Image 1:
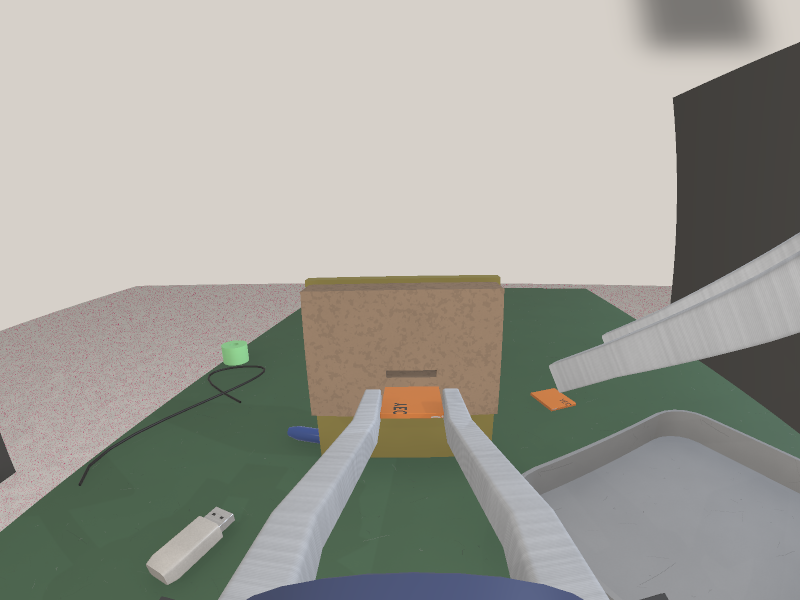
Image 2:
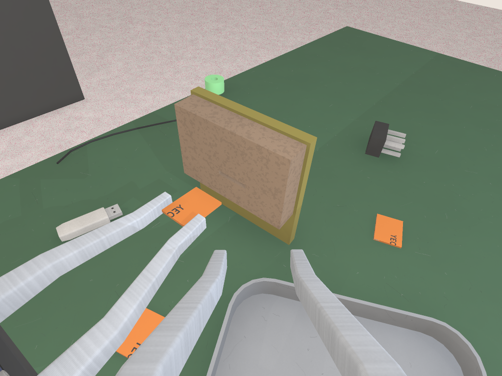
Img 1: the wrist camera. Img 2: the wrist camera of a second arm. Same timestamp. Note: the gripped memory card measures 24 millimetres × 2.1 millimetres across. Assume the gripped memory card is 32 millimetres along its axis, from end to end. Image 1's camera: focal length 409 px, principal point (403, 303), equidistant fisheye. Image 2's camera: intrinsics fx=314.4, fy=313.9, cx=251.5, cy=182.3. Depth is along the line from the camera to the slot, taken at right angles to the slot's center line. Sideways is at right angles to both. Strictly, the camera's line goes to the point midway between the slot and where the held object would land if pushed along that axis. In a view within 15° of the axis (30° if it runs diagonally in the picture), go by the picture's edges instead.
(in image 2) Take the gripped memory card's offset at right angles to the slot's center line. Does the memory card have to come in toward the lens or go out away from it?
out
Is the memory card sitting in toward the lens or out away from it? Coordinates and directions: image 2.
in
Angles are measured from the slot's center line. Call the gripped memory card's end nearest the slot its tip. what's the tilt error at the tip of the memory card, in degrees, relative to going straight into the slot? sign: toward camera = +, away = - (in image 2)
-5°
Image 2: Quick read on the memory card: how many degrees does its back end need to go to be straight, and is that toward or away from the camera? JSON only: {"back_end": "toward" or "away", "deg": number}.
{"back_end": "away", "deg": 5}
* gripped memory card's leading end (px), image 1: (411, 388)
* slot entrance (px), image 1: (411, 373)
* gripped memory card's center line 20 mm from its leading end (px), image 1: (411, 404)
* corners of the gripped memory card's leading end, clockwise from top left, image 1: (385, 386), (438, 386), (438, 390), (385, 391)
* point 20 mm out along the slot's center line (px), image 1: (411, 390)
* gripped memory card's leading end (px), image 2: (208, 195)
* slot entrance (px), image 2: (231, 179)
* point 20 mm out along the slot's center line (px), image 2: (214, 194)
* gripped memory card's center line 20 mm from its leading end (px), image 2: (188, 210)
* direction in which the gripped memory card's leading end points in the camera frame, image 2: [0.59, -0.46, 0.66]
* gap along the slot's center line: 0.0258 m
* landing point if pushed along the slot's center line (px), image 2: (232, 176)
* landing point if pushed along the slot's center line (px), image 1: (411, 367)
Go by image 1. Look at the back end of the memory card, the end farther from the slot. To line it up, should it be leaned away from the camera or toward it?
Away
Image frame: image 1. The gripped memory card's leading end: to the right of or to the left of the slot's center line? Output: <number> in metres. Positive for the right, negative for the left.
0.0002
